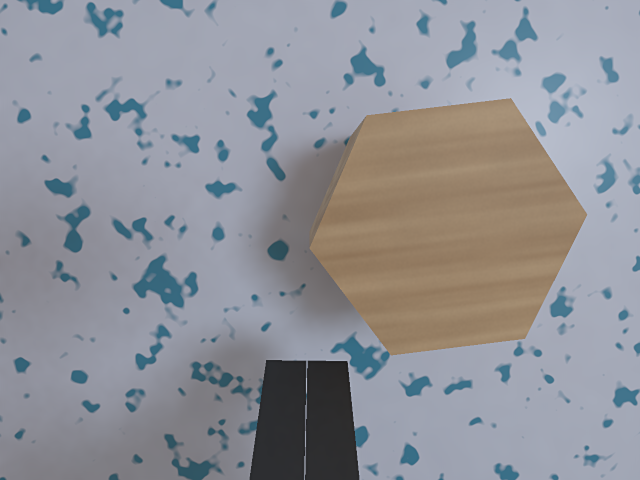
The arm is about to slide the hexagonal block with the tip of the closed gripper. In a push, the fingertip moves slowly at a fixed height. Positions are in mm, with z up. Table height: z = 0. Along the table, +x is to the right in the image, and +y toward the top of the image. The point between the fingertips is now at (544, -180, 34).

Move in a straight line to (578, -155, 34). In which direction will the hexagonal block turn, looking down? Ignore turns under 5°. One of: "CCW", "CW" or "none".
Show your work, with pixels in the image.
The push goes from (306, 386) to (443, 287).
In the image, it goes mostly right.
The center of mass is at (425, 224). Projected to the push's height, it's at (443, 229).
The push's line passes below the center of mass.
Pushing right, below the center of mass, turns it counterclockwise.
Answer: CCW

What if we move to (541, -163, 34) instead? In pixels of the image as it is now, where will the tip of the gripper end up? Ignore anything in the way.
(293, 319)

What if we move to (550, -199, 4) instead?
(326, 396)
